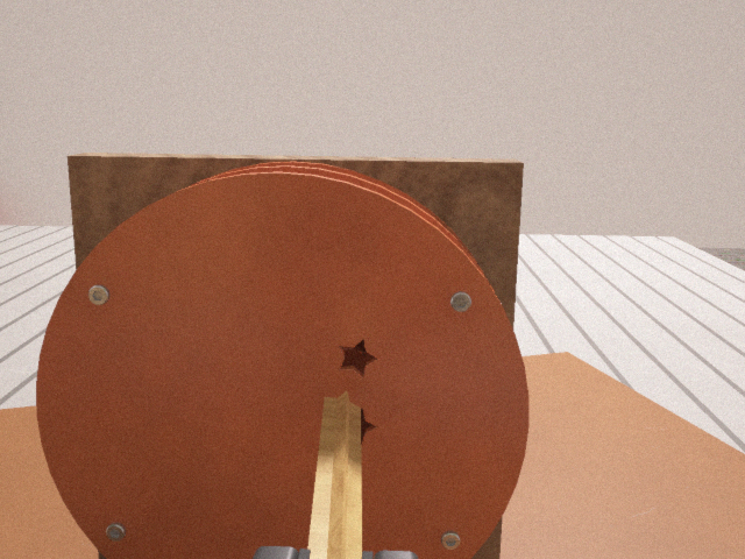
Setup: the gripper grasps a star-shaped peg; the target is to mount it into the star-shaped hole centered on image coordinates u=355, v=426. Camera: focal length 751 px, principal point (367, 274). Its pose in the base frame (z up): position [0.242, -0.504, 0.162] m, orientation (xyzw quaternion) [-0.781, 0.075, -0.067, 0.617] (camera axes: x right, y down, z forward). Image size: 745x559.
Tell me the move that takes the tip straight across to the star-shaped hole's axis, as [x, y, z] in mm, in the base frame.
[3.3, -0.7, -7.8]
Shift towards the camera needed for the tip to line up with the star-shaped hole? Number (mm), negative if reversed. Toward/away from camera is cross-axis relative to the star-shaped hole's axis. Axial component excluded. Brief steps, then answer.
Tip at (340, 407), star-shaped hole at (355, 426)
Gap along the axis ≈ 6.4 mm
Pushed straight in, it lands at (342, 396)
Its miss has a component of 28.3 px nearer to the camera
Scale that way ≈ 3.83 px/mm
Offset = 28.3 / 3.83 = 7.4 mm
Final answer: -7.4
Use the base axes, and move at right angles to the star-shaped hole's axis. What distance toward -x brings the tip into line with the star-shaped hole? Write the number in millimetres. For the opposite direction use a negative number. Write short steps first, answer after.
Move to the right ≈ 4.1 mm, along [0.97, -0.22, -0.10]
Move further from the camera ≈ 7.4 mm, along [-0.10, 0.02, -0.99]
x: 4.1 × 0.97 + 7.4 × -0.1 = 3.2 mm
Final answer: -3.2
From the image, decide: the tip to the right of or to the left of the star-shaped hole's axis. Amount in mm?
Left, 4.1 mm
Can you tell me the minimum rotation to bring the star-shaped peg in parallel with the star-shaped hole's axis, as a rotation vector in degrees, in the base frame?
[0, 0, -2]
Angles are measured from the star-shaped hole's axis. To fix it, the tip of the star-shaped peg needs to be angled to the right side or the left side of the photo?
It needs to be angled to the right side.
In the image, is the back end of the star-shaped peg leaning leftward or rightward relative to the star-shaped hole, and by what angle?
Rightward, 2°
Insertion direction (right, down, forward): [0.02, -0.23, 0.97]
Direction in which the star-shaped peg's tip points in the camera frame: [-0.01, -0.23, 0.97]
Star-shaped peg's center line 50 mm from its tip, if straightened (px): (323, 526)
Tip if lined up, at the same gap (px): (354, 438)
